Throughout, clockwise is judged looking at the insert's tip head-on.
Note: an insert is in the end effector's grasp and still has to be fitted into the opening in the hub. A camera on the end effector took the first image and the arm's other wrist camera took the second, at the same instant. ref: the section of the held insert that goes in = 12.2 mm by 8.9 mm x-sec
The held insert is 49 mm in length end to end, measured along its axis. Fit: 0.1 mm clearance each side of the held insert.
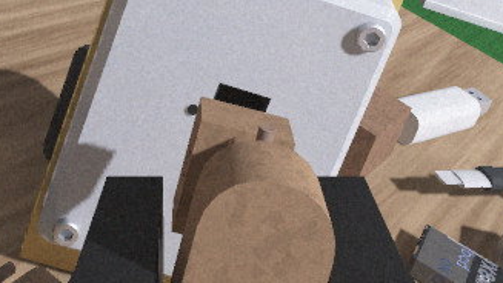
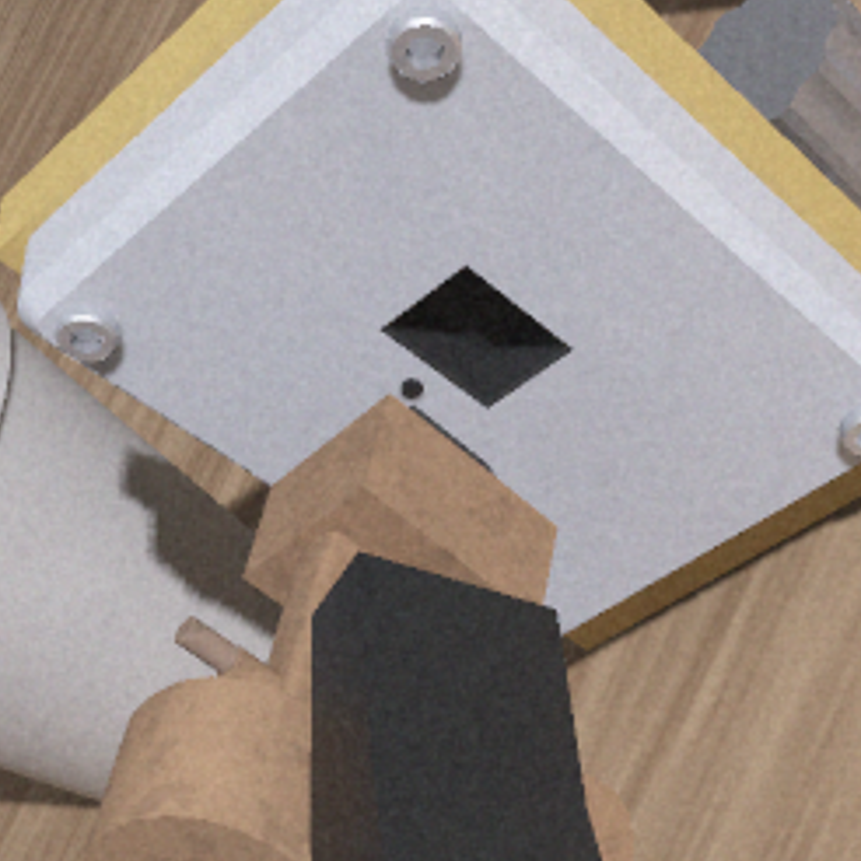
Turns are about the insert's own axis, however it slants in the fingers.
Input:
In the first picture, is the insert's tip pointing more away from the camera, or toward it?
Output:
Away
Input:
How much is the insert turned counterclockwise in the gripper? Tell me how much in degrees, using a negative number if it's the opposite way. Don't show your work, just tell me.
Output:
15
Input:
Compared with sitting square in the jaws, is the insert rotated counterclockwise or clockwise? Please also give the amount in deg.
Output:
Counterclockwise, 15 degrees
